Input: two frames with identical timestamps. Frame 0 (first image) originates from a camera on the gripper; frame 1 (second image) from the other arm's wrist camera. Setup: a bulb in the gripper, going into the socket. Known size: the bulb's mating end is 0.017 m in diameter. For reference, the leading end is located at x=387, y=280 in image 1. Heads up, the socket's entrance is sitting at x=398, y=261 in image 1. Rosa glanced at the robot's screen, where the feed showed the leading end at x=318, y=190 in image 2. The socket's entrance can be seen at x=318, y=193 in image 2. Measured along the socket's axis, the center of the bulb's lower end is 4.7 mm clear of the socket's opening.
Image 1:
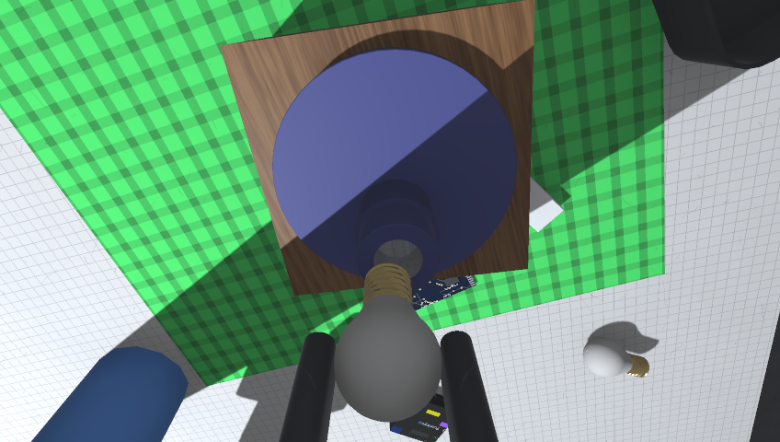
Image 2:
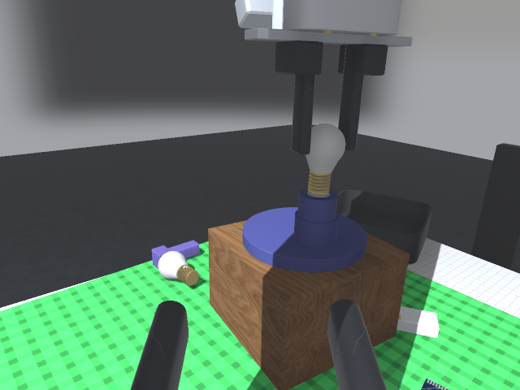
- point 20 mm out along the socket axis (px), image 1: x=399, y=294
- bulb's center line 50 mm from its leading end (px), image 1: x=388, y=405
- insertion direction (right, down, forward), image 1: [-0.01, -0.45, 0.89]
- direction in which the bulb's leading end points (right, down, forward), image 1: [-0.01, -0.52, 0.85]
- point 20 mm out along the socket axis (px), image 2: x=320, y=169
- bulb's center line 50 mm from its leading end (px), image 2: x=326, y=126
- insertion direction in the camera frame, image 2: [-0.02, 0.94, 0.34]
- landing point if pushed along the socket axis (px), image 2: x=317, y=196
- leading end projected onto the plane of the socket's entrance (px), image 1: x=387, y=273
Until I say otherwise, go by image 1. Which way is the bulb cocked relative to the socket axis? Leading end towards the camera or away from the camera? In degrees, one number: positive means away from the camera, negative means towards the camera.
-4
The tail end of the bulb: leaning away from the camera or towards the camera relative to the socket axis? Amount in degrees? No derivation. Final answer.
away, 4°
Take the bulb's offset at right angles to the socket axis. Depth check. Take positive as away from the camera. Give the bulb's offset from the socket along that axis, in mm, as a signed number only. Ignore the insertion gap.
+5.1
